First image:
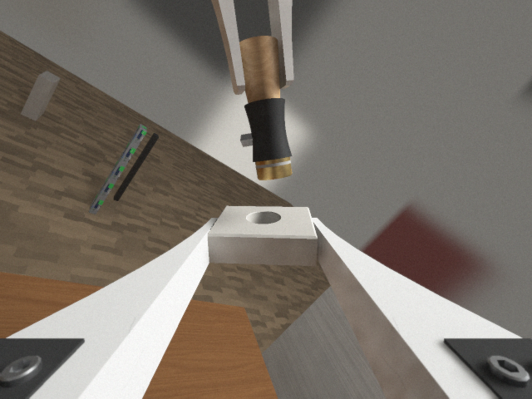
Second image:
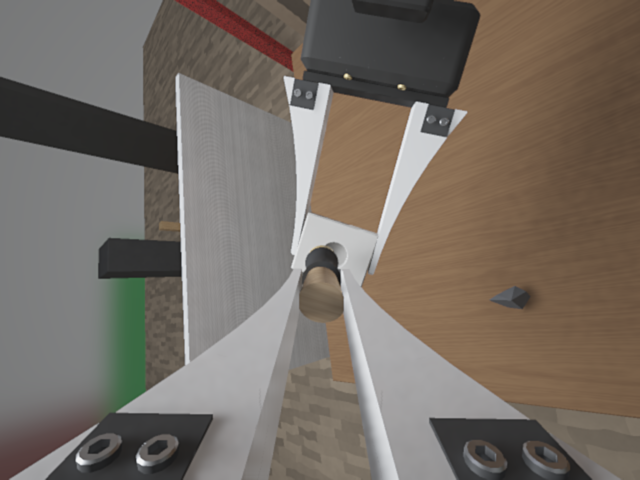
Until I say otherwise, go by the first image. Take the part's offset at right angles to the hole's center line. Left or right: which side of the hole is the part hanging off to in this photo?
right
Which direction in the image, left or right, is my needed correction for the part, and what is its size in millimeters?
Left, 6 mm
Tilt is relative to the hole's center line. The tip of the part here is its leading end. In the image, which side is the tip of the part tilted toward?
Right
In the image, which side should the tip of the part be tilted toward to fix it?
Left
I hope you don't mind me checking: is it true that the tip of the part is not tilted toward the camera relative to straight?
No
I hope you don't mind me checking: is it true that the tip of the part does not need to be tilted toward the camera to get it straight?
Yes
